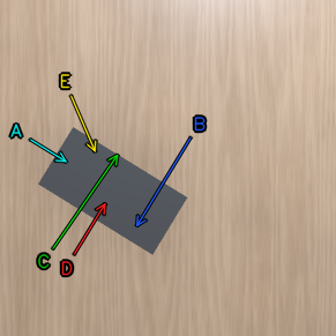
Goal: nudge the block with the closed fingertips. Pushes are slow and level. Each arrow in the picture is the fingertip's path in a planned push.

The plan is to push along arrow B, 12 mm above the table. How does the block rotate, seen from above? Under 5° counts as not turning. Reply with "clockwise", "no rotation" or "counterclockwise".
clockwise
